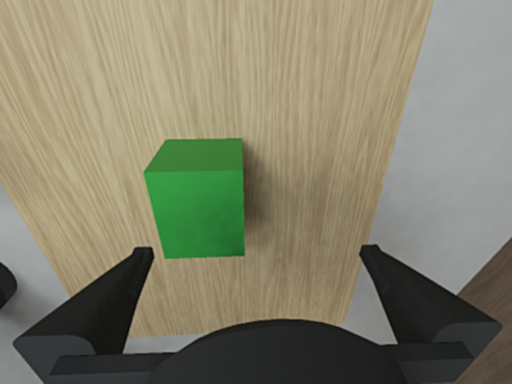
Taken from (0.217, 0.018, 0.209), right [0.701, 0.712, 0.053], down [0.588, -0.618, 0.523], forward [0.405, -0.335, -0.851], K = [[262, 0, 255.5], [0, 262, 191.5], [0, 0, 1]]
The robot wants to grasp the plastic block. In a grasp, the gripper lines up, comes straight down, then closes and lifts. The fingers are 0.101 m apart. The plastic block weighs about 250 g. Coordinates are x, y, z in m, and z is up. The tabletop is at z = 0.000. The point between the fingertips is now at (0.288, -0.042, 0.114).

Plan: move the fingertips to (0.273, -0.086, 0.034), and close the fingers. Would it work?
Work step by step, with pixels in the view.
Open fingertips: (134, 198) and (264, 198)
Their height above the table: 0.034 m
Way in: clear.
The fingers overlap it by 0.026 m from their tips.
Width at the pads: 0.061 m
Once gripped, the pads press on it head-on.
Weight: about 250 g
Center of mass: (204, 196), 0.003 m horizontally from the middle of where it's gripped
The pads can hold that.
Answer: Yes
